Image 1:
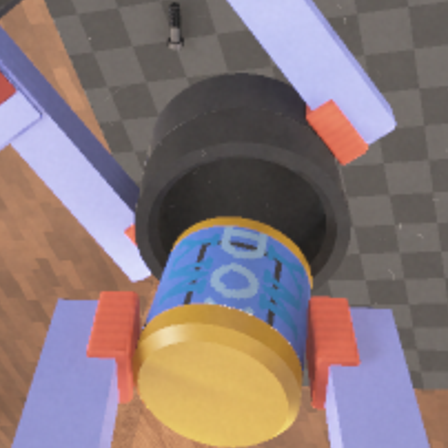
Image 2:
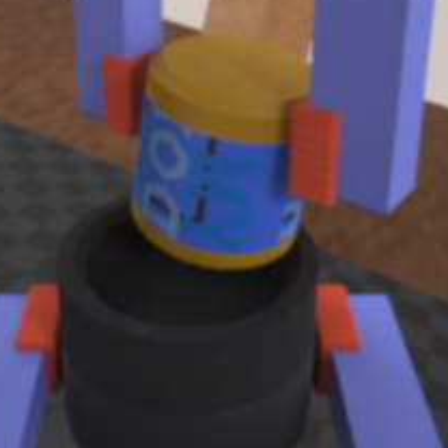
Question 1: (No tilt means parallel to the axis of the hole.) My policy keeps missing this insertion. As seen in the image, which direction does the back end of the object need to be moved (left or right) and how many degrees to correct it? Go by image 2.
Left, 8 degrees

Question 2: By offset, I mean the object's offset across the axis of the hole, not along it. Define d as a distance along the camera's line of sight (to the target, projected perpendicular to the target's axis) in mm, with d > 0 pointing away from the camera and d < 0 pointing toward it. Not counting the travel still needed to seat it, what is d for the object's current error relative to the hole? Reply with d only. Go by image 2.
6.1

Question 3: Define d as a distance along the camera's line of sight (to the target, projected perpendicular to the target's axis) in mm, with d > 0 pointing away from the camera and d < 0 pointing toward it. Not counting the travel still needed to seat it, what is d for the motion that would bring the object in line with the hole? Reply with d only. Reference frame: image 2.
-6.1

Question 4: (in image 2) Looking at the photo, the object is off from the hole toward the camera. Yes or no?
No

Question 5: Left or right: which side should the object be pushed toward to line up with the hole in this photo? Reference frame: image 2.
left

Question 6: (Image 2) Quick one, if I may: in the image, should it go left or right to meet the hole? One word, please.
left

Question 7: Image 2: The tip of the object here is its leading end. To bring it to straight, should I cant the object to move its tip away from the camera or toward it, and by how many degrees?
Tip toward the camera, 6°

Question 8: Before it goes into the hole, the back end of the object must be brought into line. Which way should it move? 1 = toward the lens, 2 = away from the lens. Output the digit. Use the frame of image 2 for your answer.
2
